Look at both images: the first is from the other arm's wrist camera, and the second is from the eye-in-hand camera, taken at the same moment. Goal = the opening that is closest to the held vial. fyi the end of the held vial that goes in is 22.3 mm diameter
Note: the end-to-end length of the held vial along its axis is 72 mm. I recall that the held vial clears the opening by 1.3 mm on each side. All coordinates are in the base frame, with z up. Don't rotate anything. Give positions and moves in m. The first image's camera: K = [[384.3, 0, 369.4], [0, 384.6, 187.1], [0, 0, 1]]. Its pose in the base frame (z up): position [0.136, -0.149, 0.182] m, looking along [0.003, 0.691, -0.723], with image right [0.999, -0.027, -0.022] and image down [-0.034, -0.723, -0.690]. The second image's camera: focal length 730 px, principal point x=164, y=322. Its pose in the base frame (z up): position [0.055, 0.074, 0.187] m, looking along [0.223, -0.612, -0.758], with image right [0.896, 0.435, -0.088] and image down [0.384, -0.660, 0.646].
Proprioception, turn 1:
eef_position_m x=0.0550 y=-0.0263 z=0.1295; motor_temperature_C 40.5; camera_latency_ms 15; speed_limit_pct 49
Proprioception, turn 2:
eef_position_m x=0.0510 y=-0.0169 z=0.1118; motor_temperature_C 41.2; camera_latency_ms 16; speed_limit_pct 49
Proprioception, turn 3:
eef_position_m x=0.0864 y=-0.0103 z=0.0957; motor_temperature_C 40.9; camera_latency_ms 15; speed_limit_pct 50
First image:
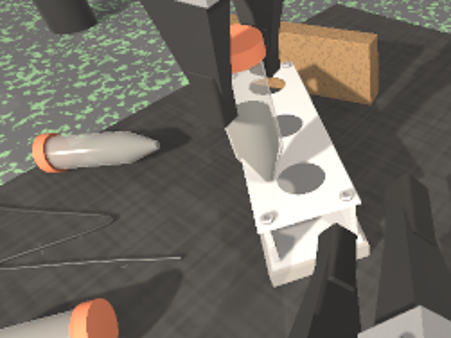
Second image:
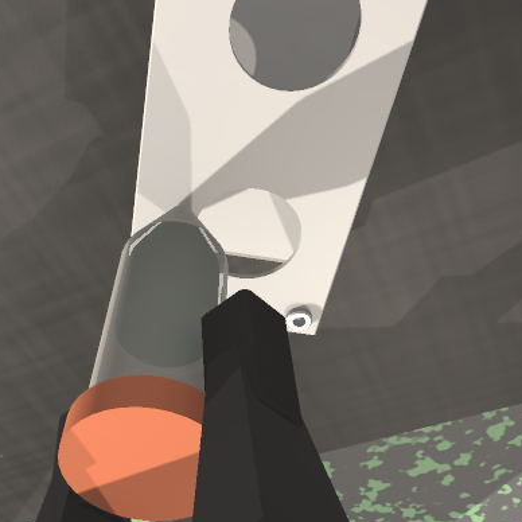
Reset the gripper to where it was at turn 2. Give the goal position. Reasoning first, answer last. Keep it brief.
Now at x=0.0864 y=-0.0103 z=0.0957
Move by x=-0.0354 y=-0.0066 z=0.0161
x: 0.0864 - 0.0354 = 0.0510
y: -0.0103 - 0.0066 = -0.0169
z: 0.0957 + 0.0161 = 0.1118
So: x=0.0510 y=-0.0169 z=0.1118

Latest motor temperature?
40.9 C
